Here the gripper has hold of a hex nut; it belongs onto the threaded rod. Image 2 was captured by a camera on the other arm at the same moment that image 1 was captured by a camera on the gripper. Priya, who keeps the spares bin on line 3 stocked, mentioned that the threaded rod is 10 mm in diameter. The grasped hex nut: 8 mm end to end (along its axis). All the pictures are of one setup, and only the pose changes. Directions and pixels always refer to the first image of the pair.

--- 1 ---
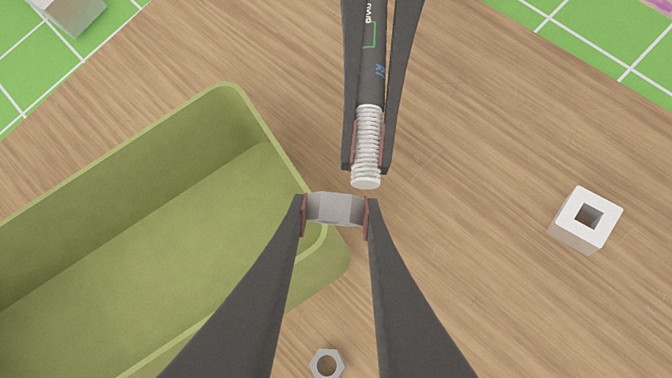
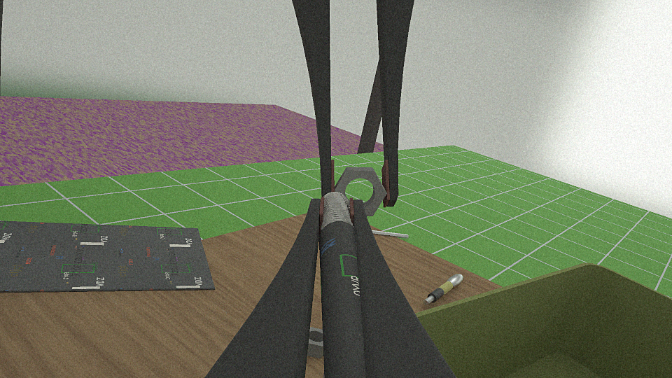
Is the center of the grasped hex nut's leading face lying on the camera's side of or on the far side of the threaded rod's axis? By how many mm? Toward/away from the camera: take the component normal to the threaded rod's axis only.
2.8 mm to the camera's side

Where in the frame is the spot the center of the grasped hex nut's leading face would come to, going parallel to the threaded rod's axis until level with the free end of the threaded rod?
[337, 180]

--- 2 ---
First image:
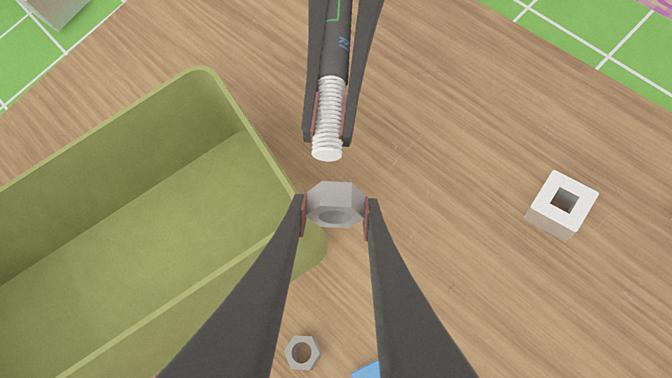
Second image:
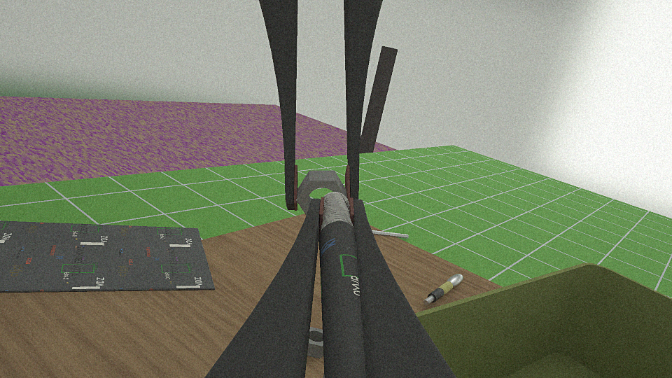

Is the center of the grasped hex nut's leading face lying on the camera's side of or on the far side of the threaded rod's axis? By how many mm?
2.6 mm to the far side

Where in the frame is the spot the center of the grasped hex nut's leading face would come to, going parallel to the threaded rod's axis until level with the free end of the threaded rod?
[338, 159]

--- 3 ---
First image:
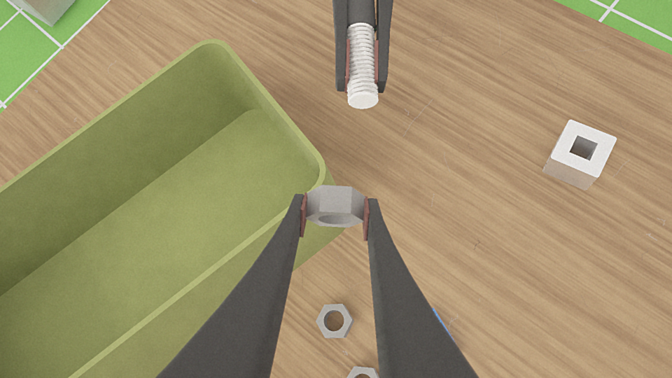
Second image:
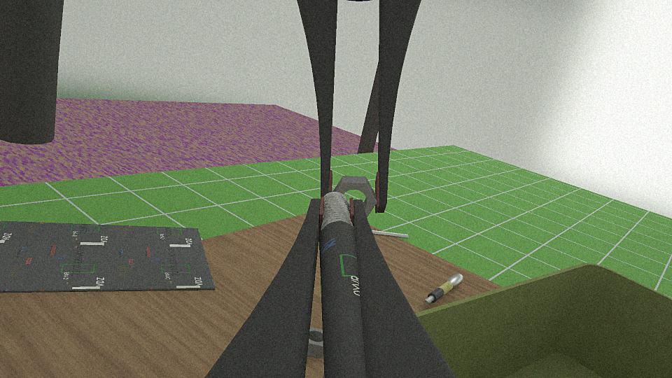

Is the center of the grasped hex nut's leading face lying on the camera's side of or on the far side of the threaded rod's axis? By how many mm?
8.4 mm to the far side

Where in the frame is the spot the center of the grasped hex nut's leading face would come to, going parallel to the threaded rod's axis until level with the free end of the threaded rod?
[334, 115]

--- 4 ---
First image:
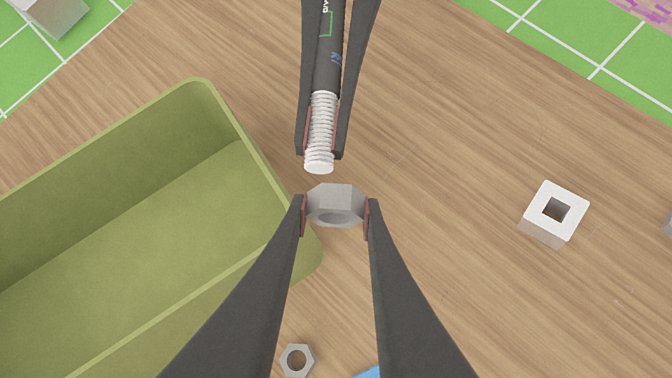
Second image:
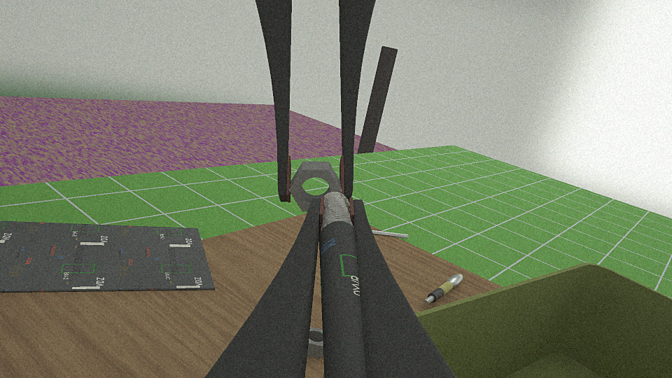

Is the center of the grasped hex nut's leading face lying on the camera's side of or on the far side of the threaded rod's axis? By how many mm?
2.0 mm to the camera's side

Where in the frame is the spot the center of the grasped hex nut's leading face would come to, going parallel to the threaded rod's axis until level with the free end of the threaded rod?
[337, 167]

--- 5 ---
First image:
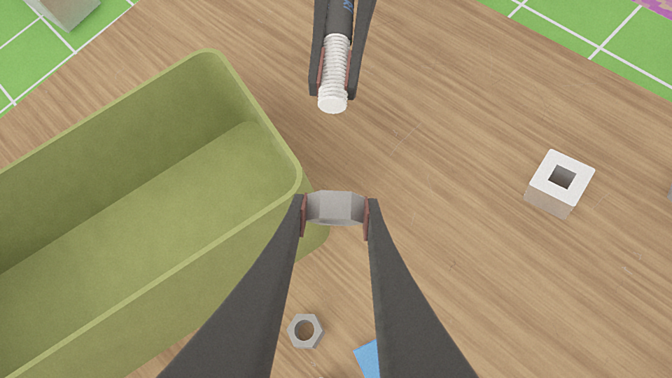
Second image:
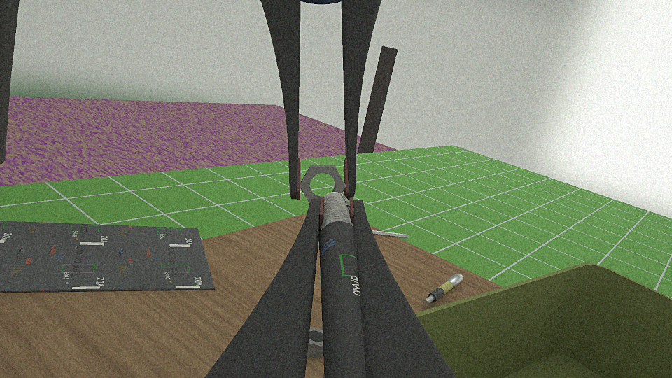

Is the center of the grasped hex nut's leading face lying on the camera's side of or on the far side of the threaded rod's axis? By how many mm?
3.5 mm to the far side

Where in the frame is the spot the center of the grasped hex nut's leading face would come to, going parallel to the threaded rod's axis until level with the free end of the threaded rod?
[340, 112]
